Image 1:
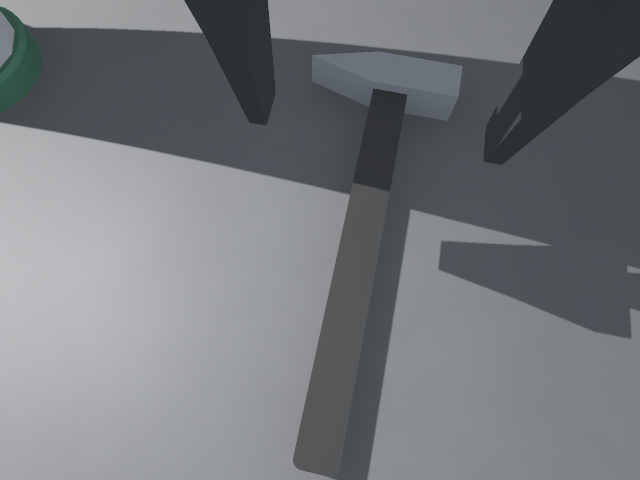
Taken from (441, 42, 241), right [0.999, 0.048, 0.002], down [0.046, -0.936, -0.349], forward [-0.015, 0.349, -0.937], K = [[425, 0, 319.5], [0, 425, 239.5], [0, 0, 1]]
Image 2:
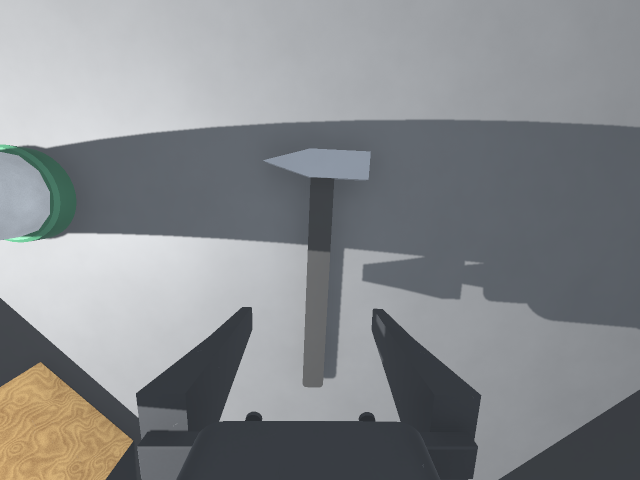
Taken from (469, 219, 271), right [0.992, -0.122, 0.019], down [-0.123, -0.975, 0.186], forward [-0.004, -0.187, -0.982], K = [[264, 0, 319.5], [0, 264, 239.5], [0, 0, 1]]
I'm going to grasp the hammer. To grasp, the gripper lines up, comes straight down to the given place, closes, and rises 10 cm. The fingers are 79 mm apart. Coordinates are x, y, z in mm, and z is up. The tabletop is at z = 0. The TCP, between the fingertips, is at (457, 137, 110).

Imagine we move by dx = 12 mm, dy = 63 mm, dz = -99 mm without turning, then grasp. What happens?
It's held firmly, and lifts cleanly.

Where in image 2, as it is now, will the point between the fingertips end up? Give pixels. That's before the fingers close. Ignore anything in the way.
(317, 210)
